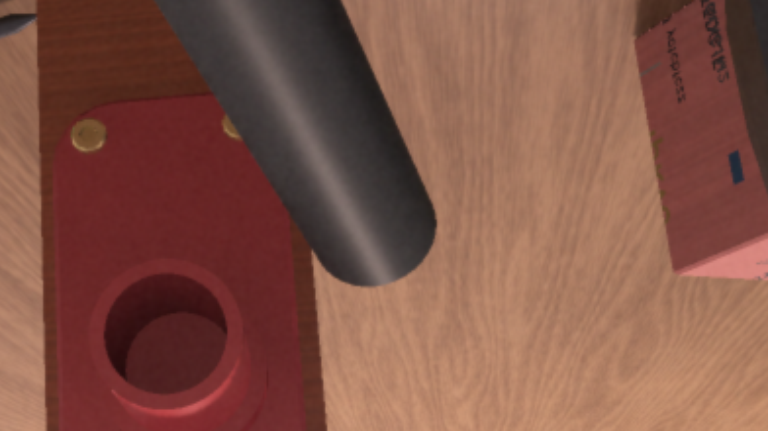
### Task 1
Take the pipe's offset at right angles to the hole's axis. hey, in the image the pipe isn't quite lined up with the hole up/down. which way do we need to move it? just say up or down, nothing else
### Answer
down

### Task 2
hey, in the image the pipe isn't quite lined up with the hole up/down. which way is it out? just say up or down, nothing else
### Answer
up

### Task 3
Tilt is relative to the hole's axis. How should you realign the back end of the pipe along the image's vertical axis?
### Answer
Tilt it down

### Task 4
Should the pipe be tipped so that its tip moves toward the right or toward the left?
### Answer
Its tip should move toward the left.

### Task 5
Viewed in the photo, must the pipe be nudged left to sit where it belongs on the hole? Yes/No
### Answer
Yes

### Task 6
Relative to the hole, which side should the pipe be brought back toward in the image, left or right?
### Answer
Left

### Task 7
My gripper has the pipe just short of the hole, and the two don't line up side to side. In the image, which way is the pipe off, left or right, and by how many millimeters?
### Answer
Right, 24 mm
